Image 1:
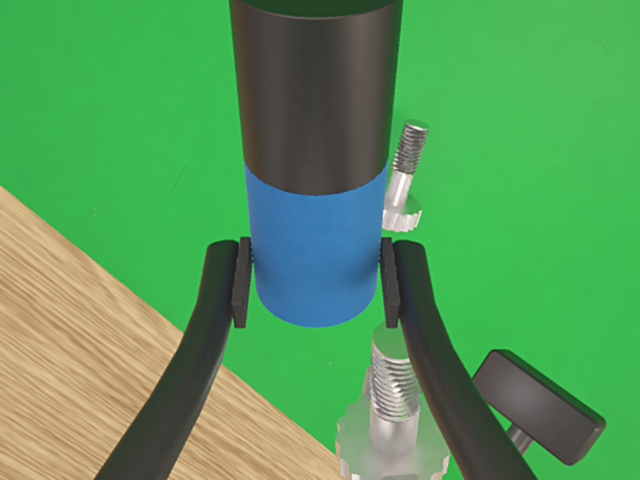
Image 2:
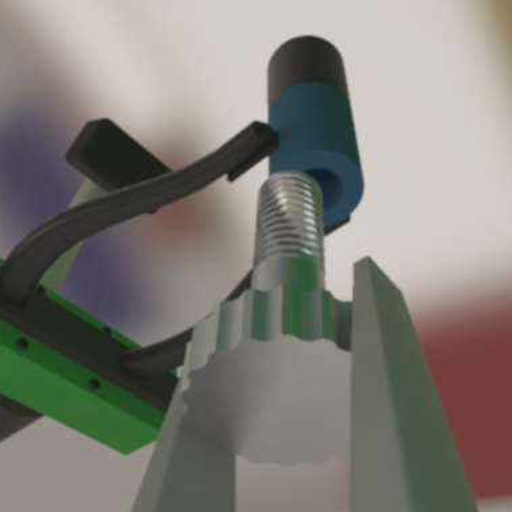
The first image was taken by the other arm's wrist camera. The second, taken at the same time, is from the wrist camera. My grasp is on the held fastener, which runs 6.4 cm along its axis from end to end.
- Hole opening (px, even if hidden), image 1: (316, 280)
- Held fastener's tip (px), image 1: (399, 338)
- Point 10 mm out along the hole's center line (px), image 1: (315, 307)
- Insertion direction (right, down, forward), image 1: [0.00, -0.73, -0.69]
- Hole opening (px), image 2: (316, 190)
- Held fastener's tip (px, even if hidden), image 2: (289, 196)
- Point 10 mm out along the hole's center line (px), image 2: (318, 211)
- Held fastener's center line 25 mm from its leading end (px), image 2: (288, 264)
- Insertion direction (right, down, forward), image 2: [0.00, -0.74, 0.67]
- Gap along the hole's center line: 32.3 mm
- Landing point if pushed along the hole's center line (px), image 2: (286, 123)
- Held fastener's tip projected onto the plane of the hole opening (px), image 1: (410, 256)
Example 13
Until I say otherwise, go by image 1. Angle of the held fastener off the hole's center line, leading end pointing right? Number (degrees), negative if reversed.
-3
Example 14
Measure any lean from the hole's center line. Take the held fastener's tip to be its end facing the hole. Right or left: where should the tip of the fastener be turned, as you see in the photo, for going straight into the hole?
right
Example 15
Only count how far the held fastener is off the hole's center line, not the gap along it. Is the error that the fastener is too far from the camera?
Yes
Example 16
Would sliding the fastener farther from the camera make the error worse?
Yes
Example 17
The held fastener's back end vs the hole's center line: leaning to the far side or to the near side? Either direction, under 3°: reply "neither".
neither
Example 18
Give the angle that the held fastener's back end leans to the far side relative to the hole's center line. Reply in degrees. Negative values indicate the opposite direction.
0
